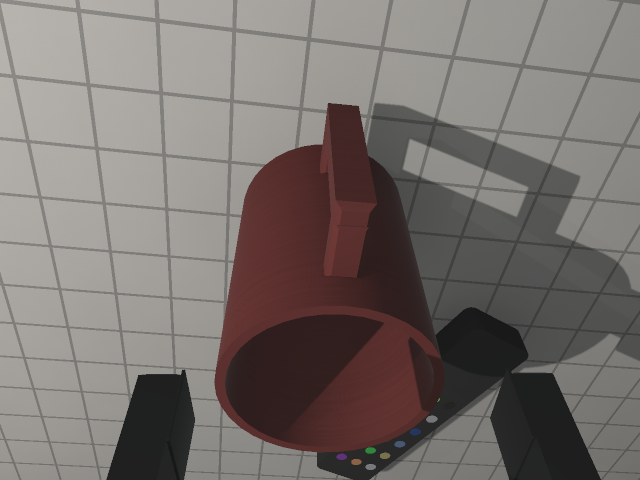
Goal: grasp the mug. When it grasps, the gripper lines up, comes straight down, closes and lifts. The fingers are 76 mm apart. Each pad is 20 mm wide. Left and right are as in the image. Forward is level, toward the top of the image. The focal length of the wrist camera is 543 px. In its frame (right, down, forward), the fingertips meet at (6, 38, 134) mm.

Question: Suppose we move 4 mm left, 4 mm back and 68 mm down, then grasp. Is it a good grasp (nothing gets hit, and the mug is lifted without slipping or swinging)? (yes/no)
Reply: yes

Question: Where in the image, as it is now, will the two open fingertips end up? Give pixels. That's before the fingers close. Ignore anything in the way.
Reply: (213, 240) and (429, 240)

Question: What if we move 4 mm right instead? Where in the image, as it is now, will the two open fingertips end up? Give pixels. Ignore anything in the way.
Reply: (205, 395) and (511, 393)

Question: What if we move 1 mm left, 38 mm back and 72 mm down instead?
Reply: (232, 303) and (424, 303)
